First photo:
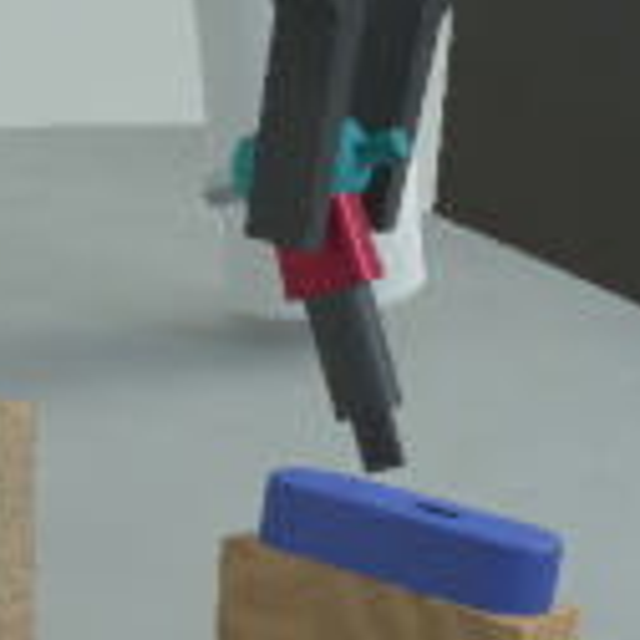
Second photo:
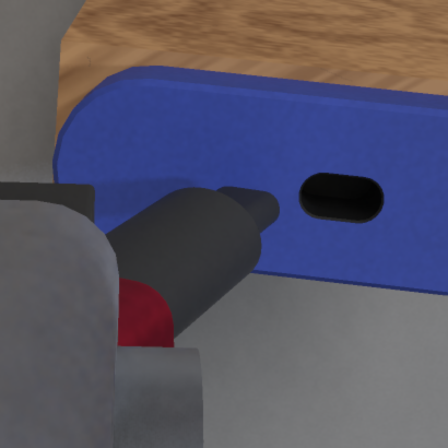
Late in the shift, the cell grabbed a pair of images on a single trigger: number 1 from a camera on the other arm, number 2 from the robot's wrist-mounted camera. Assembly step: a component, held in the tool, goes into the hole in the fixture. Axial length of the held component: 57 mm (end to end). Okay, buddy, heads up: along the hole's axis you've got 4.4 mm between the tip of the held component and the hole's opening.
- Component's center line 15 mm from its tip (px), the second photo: (175, 258)
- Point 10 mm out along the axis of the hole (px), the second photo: (349, 224)
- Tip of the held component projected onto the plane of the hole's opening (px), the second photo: (247, 193)
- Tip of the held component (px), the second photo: (247, 204)

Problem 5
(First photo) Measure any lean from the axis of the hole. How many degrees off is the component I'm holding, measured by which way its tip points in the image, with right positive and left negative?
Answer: 25°
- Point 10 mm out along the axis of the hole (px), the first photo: (445, 448)
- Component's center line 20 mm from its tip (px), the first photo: (352, 348)
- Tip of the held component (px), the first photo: (385, 469)
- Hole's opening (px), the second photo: (341, 198)
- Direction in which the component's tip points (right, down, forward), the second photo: [0.50, -0.41, 0.77]
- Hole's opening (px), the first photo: (434, 510)

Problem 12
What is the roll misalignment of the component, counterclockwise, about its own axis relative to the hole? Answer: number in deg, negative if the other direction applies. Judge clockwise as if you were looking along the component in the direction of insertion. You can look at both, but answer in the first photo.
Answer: +6
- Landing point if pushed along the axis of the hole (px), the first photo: (381, 496)

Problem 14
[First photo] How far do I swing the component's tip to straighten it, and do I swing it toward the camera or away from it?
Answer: 4°, away from the camera

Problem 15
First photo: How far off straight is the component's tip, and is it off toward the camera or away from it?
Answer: 4°, toward the camera

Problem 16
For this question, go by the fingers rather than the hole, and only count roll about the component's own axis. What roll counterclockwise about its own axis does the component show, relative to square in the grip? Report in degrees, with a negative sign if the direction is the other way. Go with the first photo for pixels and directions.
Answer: +6

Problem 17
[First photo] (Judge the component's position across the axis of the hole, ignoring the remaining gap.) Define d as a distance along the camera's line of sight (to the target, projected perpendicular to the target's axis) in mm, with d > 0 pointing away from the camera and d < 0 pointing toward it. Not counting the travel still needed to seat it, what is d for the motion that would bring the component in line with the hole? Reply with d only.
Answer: -3.8

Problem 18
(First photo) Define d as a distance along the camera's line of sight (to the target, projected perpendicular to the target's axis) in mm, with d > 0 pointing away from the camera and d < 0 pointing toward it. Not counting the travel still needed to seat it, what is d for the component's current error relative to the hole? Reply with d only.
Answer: 3.8
